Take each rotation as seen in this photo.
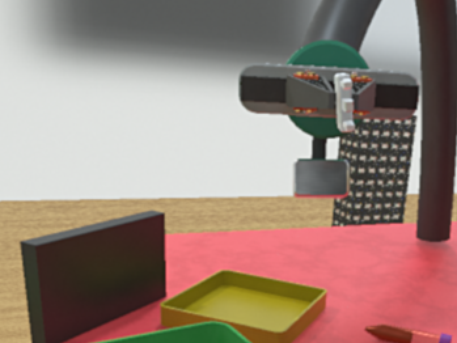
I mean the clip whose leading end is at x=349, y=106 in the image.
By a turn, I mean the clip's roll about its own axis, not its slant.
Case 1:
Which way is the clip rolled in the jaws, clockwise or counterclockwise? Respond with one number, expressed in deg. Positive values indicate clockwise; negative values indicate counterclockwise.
-7
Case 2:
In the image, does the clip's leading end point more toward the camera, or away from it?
Toward
